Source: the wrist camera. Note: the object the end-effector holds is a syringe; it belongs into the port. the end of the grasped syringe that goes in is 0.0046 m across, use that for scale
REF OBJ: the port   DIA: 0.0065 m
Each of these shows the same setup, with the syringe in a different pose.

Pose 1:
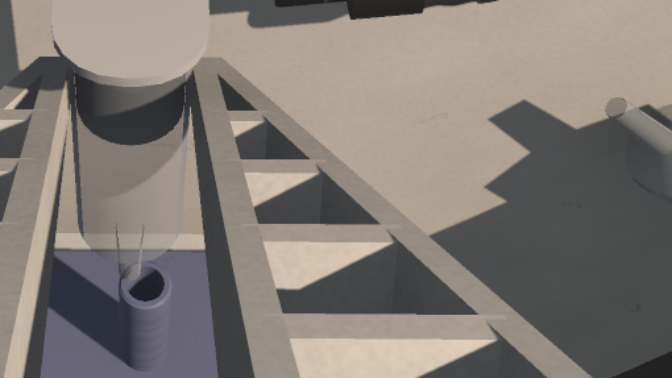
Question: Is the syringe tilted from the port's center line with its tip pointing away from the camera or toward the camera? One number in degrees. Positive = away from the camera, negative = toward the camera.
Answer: 0
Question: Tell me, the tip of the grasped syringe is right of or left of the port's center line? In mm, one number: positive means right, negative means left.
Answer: -2.7
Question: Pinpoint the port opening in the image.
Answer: (145, 283)

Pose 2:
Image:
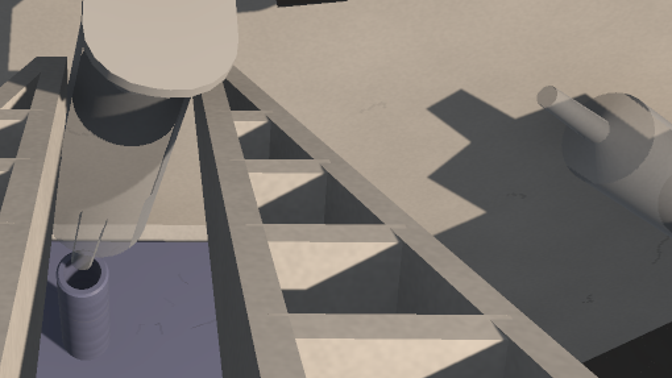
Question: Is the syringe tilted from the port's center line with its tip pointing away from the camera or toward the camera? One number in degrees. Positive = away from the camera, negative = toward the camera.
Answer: 3
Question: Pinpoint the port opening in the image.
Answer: (82, 272)

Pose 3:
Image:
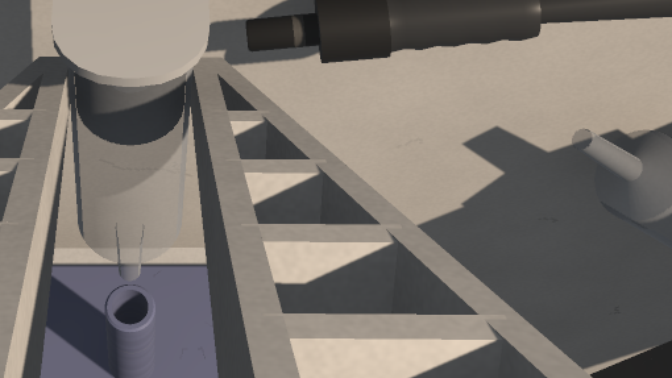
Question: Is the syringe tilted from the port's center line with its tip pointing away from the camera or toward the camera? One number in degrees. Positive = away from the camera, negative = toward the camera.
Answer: -2
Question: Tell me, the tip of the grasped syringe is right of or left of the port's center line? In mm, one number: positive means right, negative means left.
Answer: 0.1
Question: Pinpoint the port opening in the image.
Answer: (130, 306)

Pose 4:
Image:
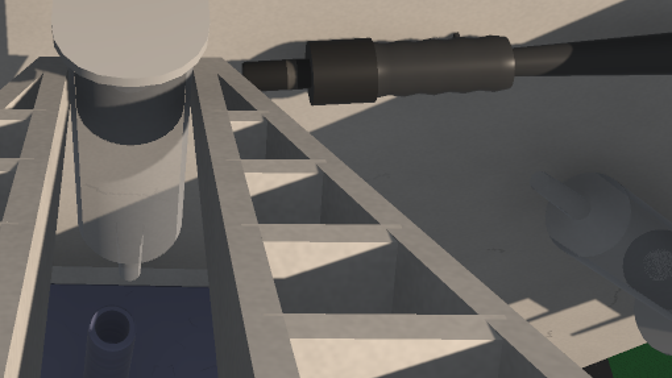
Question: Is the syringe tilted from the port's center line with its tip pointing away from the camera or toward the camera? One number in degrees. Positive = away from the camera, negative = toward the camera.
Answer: -1
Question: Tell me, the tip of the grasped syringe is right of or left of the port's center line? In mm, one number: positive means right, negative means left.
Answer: 1.6
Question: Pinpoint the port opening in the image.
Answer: (112, 326)

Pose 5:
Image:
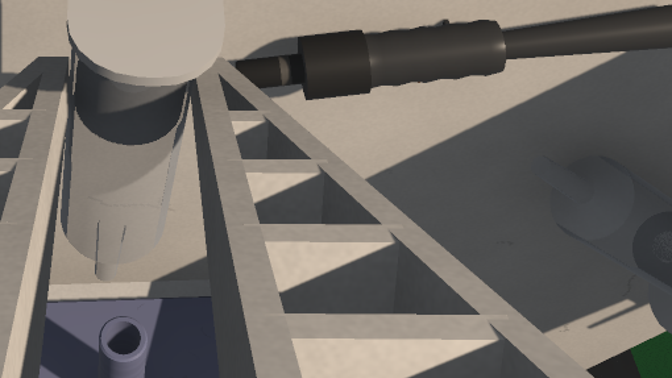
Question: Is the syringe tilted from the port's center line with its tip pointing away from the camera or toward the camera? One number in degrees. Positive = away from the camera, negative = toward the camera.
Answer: 0
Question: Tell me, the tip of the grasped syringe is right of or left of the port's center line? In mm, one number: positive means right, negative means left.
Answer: -3.5
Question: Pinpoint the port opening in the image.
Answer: (123, 337)

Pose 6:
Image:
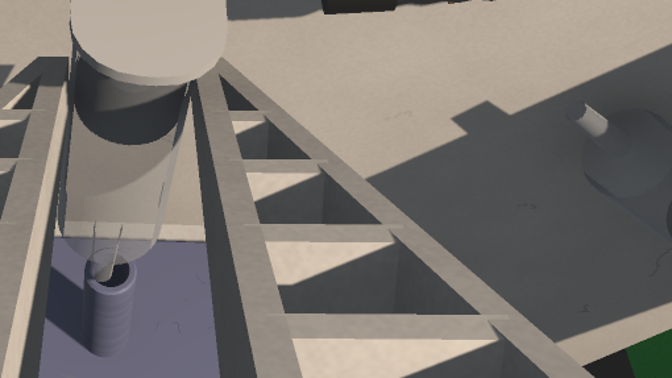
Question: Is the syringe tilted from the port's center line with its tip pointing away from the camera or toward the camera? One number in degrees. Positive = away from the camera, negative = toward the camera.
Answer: -1
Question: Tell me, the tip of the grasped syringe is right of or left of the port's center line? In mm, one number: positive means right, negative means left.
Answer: -1.6
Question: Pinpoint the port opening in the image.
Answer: (110, 269)
